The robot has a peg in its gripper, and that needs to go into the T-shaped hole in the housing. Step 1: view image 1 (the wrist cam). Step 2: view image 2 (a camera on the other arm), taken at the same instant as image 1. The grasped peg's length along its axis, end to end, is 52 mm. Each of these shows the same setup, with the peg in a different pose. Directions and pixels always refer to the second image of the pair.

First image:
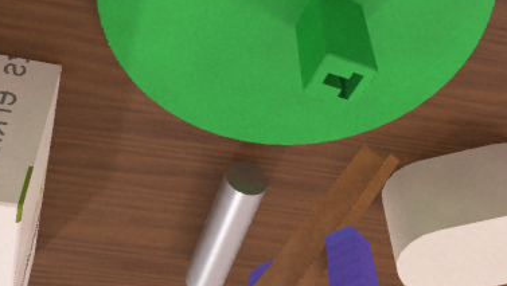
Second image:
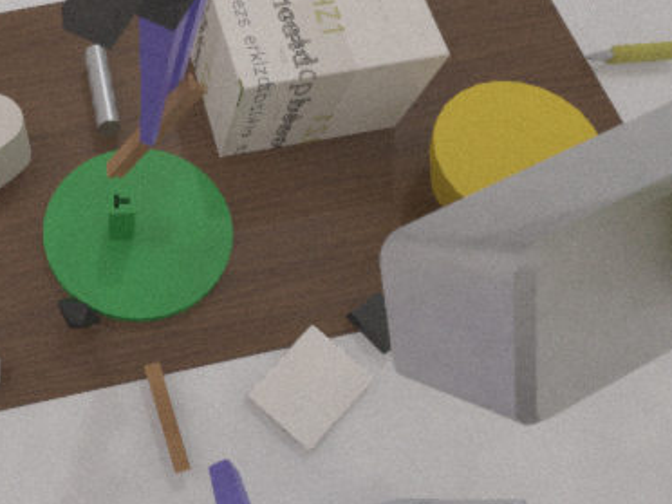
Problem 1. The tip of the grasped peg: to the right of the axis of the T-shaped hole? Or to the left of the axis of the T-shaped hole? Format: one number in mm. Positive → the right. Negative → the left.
-3.6

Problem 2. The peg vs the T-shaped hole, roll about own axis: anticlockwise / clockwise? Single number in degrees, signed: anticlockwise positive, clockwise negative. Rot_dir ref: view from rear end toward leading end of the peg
0

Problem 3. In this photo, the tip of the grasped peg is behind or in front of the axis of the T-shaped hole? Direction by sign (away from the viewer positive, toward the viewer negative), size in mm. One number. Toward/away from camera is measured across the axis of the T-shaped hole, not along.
-1.9

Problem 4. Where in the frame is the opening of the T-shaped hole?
[121, 201]

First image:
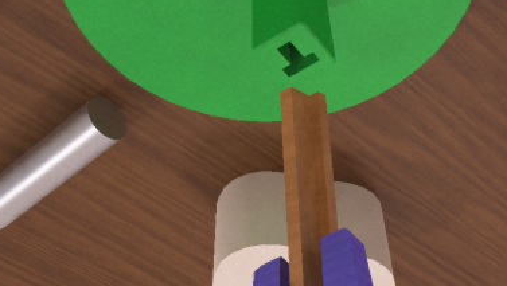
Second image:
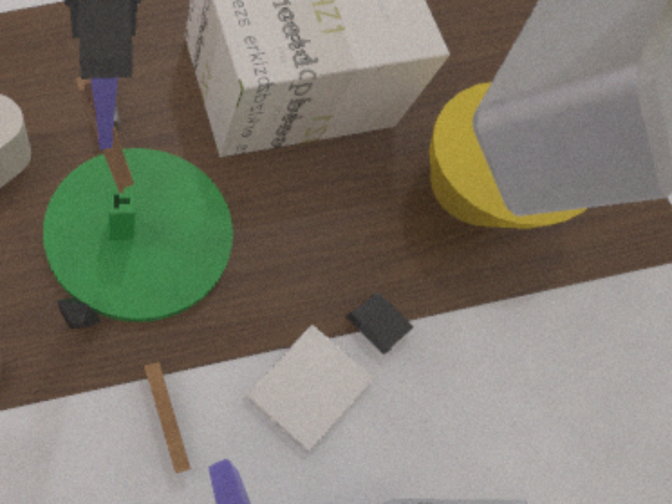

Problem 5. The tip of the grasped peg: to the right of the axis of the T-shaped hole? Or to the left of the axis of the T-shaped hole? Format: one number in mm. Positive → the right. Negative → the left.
+1.5

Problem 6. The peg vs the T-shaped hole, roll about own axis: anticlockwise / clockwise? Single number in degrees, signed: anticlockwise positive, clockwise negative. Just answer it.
+10

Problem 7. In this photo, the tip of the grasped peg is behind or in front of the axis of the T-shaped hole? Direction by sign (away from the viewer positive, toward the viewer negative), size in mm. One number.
-1.2

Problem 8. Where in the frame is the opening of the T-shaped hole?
[121, 201]

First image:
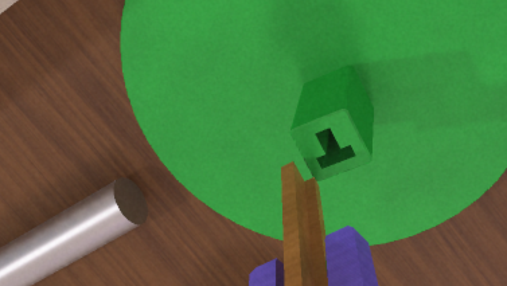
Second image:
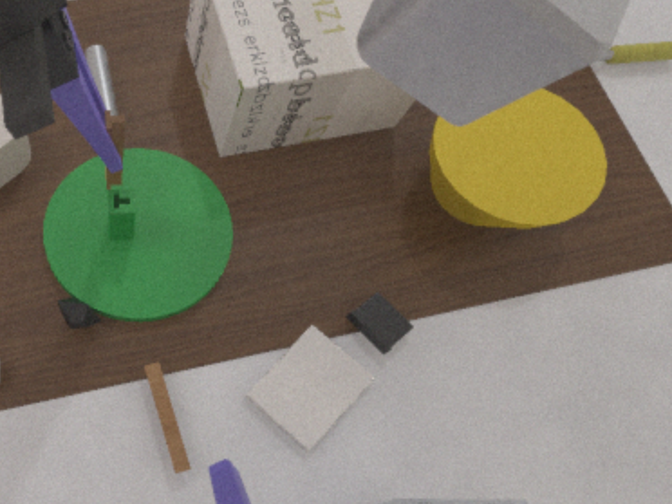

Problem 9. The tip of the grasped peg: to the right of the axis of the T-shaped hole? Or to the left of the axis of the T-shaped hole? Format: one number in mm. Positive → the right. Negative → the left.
-3.9

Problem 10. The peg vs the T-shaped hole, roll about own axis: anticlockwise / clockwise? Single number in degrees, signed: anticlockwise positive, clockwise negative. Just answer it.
+1

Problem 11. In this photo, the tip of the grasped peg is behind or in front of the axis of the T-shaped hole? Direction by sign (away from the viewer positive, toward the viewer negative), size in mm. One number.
+9.4

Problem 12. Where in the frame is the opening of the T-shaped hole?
[121, 201]

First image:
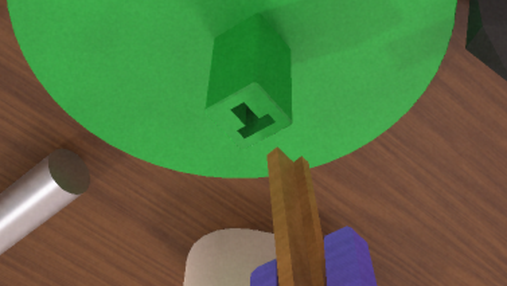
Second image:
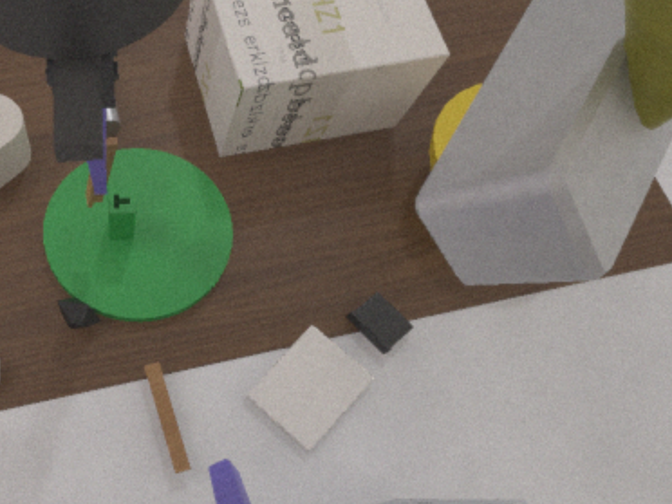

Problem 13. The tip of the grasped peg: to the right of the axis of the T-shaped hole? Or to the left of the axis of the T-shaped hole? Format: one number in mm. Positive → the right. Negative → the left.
-12.8

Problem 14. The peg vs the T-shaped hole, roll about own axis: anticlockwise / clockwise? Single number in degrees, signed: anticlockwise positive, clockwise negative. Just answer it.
+6

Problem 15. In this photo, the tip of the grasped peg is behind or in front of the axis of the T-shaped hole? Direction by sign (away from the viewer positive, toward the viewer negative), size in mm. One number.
+0.4

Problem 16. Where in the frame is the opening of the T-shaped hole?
[121, 201]
